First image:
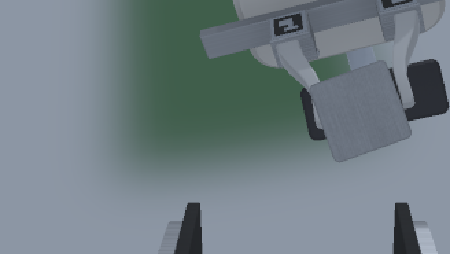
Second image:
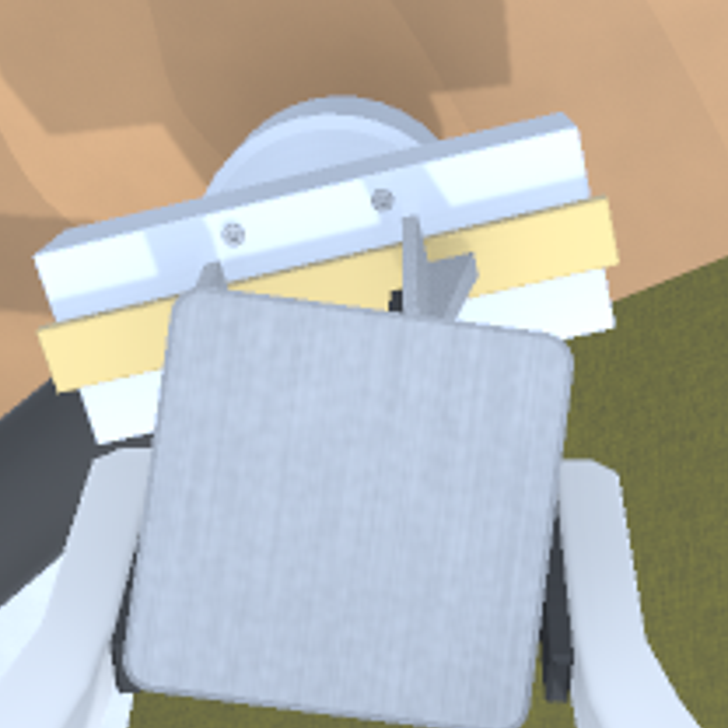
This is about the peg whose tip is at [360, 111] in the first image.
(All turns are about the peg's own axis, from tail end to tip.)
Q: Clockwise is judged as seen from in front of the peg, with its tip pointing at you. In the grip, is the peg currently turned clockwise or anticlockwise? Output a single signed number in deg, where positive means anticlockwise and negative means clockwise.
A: 6

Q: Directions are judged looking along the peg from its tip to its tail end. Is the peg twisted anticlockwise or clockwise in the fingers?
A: anticlockwise

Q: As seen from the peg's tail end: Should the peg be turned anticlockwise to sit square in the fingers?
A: yes
